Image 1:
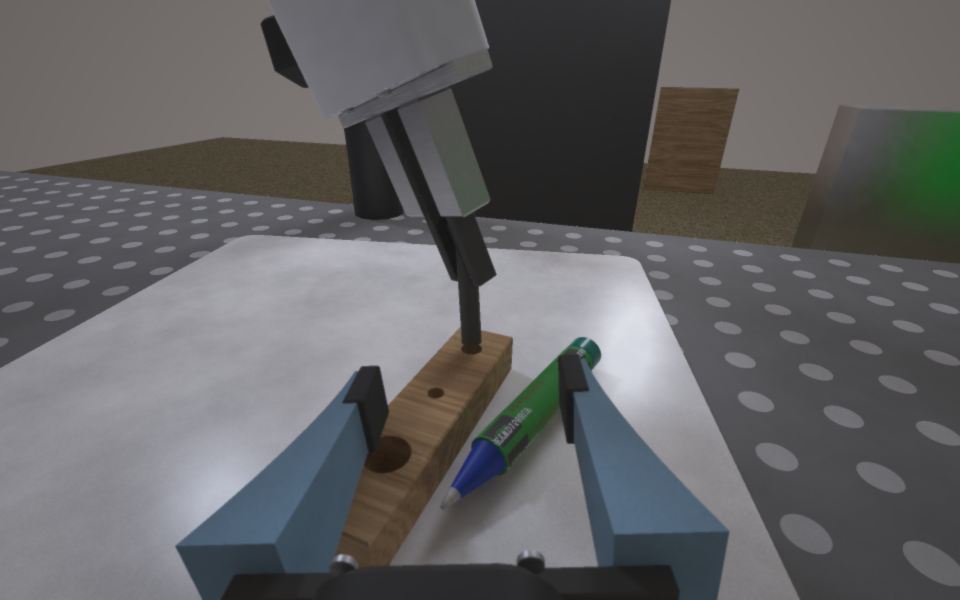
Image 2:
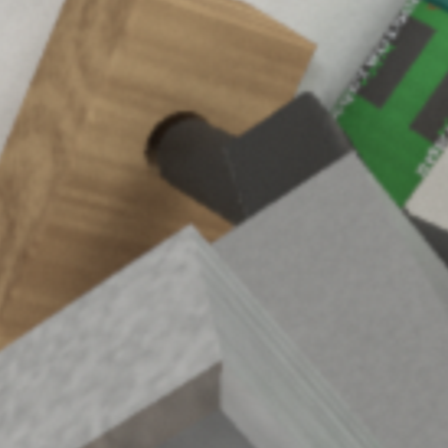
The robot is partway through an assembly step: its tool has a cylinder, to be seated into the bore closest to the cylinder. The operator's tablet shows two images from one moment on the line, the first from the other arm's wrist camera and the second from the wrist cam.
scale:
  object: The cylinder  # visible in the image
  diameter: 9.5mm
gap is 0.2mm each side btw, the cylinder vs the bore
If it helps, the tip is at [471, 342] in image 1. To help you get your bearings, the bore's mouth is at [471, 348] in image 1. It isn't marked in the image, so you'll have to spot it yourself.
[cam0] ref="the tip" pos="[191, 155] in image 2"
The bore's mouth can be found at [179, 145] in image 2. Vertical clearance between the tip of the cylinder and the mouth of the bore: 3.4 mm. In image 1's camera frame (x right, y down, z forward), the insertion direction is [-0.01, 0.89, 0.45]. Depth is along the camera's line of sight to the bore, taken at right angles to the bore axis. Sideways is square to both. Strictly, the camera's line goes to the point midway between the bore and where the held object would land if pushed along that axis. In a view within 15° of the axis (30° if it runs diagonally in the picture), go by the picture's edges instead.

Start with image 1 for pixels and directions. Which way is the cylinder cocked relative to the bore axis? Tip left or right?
Right
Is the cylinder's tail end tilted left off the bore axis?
Yes
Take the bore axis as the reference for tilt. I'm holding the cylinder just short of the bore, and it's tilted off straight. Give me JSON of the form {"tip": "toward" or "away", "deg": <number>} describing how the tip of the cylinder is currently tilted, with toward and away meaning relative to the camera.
{"tip": "toward", "deg": 14}
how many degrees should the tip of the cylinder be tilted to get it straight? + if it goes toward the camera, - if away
-14°
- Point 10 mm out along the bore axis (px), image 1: [471, 330]
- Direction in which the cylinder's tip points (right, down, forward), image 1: [0.05, 0.97, 0.22]
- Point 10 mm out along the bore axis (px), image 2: [216, 180]
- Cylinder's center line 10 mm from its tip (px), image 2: [225, 173]
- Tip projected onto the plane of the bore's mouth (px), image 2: [179, 144]
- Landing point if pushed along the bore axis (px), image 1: [471, 348]
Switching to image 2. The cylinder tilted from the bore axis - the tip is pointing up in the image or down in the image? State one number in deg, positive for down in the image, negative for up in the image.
7
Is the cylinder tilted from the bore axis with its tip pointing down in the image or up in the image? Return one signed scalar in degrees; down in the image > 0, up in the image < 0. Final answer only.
7
